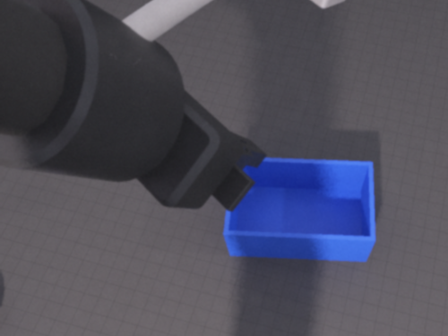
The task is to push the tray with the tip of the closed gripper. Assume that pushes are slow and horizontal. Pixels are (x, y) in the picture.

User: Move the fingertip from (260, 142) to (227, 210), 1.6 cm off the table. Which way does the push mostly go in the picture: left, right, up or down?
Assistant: down

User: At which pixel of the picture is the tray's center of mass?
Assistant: (299, 212)

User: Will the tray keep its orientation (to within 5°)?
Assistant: No.
